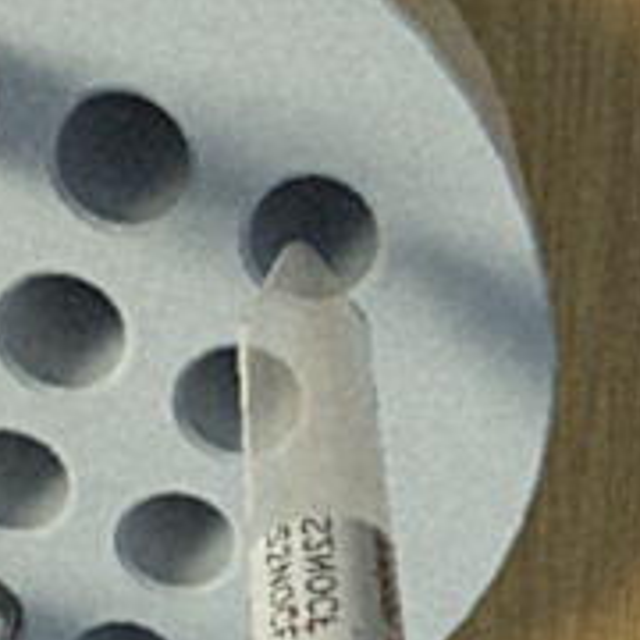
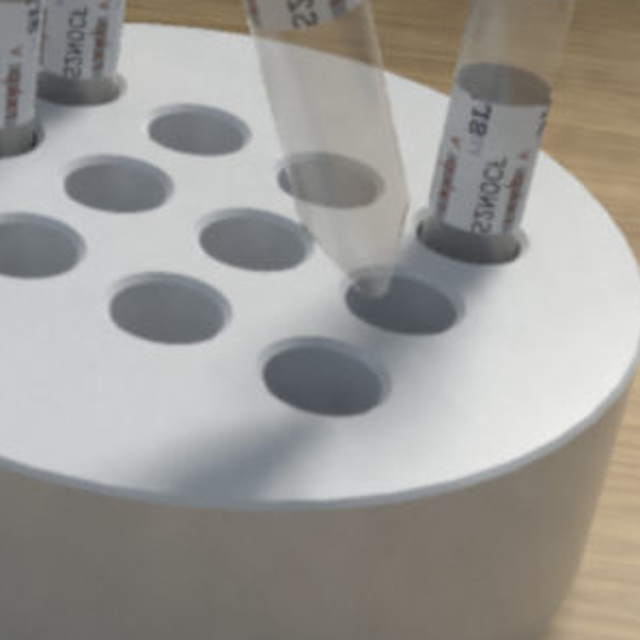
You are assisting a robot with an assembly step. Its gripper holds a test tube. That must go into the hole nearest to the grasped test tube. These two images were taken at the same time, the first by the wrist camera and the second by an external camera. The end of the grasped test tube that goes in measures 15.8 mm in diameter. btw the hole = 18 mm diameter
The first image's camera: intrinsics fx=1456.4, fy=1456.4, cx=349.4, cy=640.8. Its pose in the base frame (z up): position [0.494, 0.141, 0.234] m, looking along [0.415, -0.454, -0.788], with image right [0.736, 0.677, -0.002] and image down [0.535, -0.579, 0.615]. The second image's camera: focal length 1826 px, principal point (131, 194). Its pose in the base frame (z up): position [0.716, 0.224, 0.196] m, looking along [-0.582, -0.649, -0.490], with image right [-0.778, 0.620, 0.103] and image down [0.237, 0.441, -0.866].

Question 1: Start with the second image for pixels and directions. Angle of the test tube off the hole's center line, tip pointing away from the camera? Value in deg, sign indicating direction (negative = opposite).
6
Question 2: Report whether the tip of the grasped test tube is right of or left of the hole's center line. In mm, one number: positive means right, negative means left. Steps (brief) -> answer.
Tip at (374, 289), hole at (323, 375)
Gap along the axis ≈ 15.0 mm
Pushed straight in, it lands at (357, 375)
Its miss has a component of 32.6 px right
Scale that way ≈ 6.83 px/mm
Offset = 32.6 / 6.83 = 4.8 mm
Final answer: 4.8
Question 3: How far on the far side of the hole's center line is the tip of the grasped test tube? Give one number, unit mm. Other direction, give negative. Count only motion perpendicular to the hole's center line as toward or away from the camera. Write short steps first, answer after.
The second image: tip at (374, 289), hole at (323, 375)
The first image: tip at (298, 253), hole at (313, 242)
Let g be the gap along the axis, d the offset away from the second image's camera, and s the offset to the right in the second image
s ≈ 4.8 mm
In the second image it looks 13.4 mm out along the axis: 0.83 g + 0.56 d - 0.01 s = 13.4
In the first image it looks -1.8 mm across the axis (right is positive): -1.0 d - 0.01 s = -1.8
Solving: g = 15.0 mm, d = 1.8 mm
Final answer: 1.8
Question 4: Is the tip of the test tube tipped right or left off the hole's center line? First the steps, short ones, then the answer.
Tip at (374, 289)
30 mm back along its center line: (331, 111)
If it were straight, that would be at (411, 103)
The difference has a component of 76.3 px left
At about 7.42 px/mm, that's 76.3 / 7.42 = 10.3 mm
Its tail end leans asin(10.3 / 30) = 20° that way, so its tip points right
Final answer: Right
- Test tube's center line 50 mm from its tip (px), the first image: (324, 581)
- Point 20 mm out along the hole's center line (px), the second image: (345, 259)
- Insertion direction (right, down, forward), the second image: [-0.10, 0.87, 0.49]
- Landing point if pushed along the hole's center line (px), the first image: (301, 208)
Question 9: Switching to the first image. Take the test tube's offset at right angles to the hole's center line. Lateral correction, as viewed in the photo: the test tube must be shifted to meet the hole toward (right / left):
Right
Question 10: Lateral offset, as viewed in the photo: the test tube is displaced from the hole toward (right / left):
Left
